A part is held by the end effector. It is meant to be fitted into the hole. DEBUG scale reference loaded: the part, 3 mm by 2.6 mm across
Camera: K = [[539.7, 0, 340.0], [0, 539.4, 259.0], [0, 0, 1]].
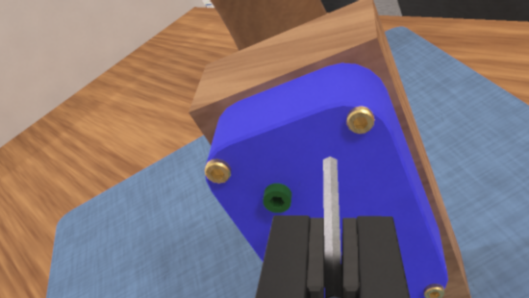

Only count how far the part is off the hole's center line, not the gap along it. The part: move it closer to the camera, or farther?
Farther

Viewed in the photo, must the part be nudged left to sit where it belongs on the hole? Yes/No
Yes

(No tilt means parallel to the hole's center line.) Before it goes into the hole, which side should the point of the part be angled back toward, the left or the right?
It should be angled back toward the right.

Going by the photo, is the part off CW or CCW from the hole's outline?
It's off 22.8° CW.

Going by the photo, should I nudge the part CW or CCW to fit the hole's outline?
Nudge it 22.8° CCW.
